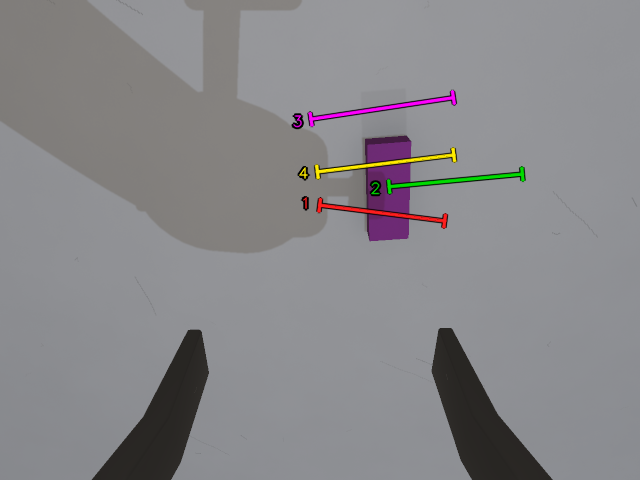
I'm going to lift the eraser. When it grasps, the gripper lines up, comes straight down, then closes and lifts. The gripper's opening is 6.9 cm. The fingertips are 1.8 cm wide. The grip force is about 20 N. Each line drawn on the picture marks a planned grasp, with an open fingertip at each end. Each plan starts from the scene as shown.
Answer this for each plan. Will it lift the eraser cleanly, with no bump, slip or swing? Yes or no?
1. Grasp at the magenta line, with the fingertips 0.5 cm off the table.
No
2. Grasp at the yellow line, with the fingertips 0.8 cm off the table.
Yes
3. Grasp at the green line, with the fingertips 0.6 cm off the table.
No
